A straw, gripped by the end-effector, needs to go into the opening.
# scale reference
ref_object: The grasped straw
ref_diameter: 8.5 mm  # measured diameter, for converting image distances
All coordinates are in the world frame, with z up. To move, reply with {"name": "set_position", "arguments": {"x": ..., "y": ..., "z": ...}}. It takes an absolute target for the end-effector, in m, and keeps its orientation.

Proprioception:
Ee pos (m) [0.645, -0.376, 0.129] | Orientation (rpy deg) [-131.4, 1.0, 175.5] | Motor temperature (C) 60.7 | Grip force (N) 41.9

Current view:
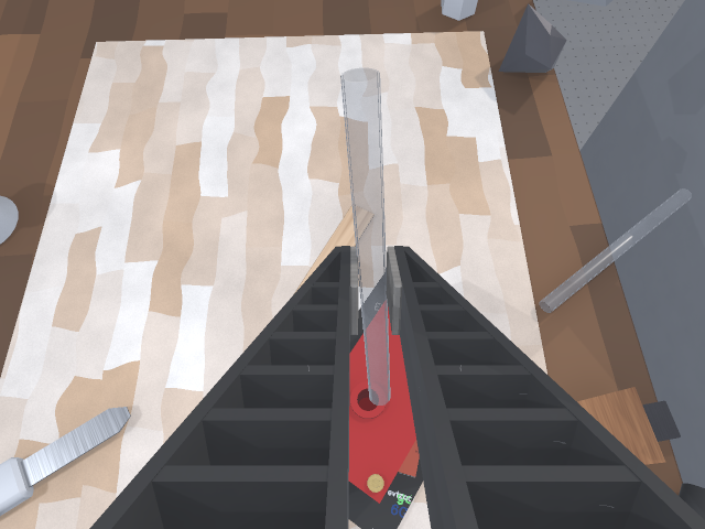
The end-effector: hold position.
{"name": "set_position", "arguments": {"x": 0.645, "y": -0.376, "z": 0.129}}
